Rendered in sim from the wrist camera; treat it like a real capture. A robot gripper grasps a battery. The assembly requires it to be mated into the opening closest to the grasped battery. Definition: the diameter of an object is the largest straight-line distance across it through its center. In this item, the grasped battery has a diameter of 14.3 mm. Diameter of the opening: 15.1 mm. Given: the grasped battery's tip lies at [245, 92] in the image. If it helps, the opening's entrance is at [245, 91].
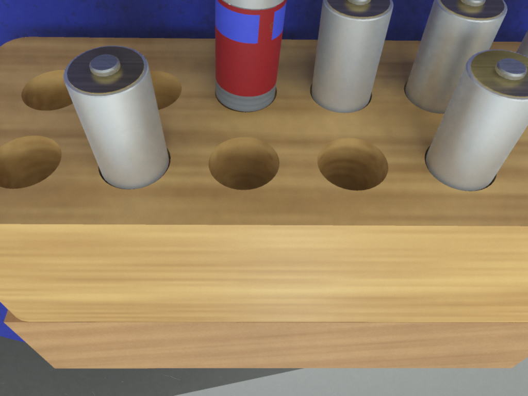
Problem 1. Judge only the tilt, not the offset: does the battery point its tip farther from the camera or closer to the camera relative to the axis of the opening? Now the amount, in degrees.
0 degrees
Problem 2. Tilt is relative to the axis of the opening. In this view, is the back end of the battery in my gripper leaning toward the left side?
No
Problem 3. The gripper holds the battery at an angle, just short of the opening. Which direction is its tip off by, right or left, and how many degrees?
Left, 4 degrees
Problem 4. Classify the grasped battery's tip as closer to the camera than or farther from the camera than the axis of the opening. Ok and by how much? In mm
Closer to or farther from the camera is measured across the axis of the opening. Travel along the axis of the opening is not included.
closer, 1 mm
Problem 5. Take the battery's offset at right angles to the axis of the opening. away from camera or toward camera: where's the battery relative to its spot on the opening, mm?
toward camera, 1 mm
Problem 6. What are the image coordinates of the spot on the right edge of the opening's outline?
[276, 90]
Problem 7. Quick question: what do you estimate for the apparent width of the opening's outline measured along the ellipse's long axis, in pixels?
62 px
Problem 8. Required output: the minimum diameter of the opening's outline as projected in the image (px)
40 px
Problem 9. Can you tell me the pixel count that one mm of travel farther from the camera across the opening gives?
2.7
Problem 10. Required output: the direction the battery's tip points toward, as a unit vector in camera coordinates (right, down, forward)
[-0.08, 0.61, 0.79]
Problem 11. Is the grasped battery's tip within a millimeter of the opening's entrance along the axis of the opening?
yes
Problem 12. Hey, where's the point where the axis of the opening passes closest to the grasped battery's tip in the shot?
[245, 89]
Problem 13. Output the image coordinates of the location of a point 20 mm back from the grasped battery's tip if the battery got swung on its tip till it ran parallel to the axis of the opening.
[243, 16]
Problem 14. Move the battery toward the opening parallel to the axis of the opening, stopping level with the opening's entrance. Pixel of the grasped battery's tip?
[245, 94]
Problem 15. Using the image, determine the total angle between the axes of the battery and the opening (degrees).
4 degrees
